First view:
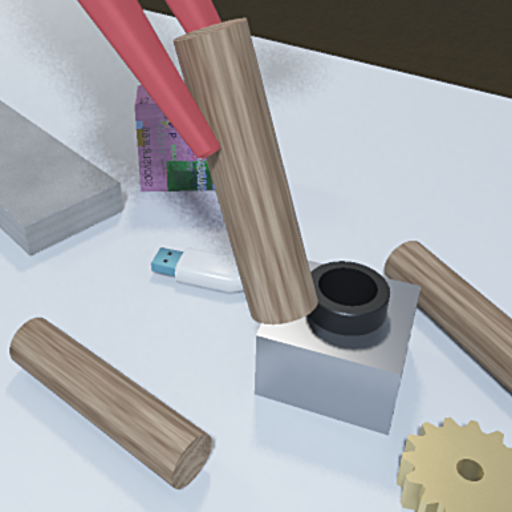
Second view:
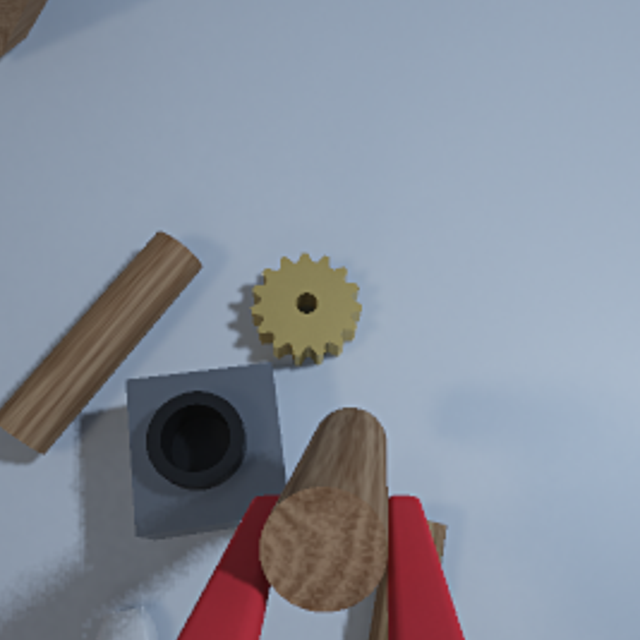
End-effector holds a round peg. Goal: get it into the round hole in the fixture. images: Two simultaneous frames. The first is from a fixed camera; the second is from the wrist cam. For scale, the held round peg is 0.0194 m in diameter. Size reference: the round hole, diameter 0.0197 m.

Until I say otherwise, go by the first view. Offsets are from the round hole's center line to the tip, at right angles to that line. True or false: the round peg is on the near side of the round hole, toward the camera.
True
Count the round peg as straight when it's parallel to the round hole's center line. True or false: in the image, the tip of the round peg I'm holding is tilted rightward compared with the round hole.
True
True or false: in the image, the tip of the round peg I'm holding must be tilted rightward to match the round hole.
False
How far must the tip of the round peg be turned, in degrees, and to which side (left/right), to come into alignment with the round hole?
17 degrees, left
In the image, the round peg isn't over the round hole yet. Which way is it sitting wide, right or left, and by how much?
Left, 19 mm
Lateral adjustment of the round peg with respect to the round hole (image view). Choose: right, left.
Right
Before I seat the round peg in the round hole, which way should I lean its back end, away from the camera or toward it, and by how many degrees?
Toward the camera, by 13 degrees.
